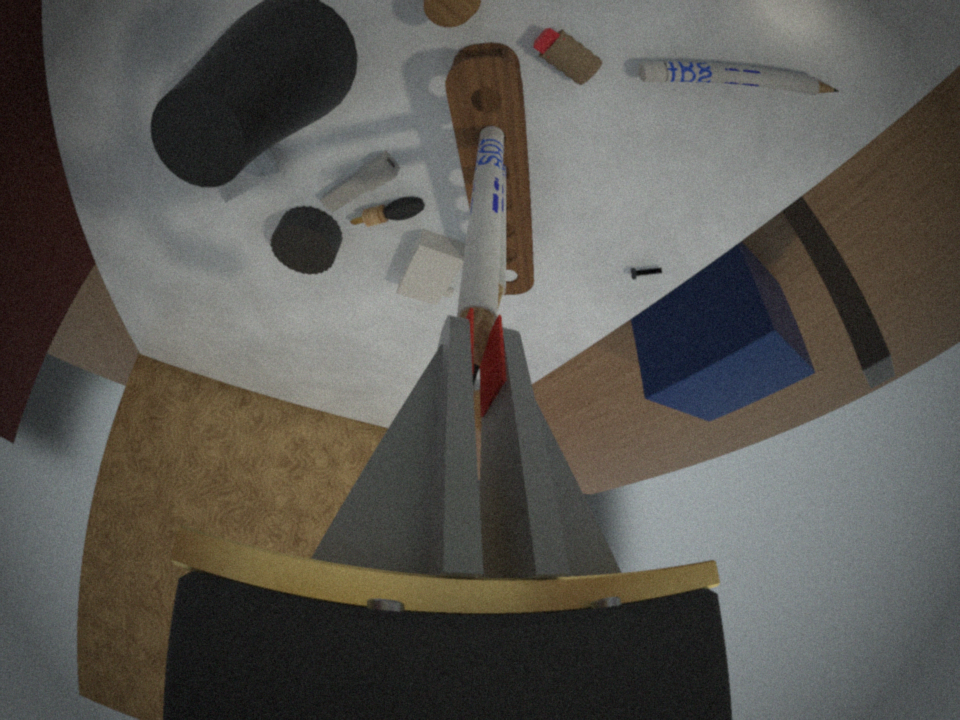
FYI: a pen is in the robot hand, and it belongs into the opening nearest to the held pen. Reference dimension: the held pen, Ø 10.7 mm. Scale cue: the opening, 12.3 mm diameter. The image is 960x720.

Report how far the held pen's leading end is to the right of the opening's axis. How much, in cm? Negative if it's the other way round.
0.07
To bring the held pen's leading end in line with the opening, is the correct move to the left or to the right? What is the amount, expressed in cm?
0.07 cm left
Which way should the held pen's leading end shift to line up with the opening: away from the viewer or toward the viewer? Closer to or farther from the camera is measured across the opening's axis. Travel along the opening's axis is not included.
Away
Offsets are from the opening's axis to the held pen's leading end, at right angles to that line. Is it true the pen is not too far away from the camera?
Yes
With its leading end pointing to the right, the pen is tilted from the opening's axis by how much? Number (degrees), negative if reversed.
1
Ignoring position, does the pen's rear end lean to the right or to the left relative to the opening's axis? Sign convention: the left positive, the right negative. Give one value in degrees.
1
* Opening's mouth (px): (490, 138)
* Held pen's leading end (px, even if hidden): (491, 135)
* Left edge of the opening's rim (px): (476, 138)
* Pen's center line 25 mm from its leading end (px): (489, 161)
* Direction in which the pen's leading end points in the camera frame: [0.06, -0.86, 0.50]
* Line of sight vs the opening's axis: 27°
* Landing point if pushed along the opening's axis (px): (491, 135)
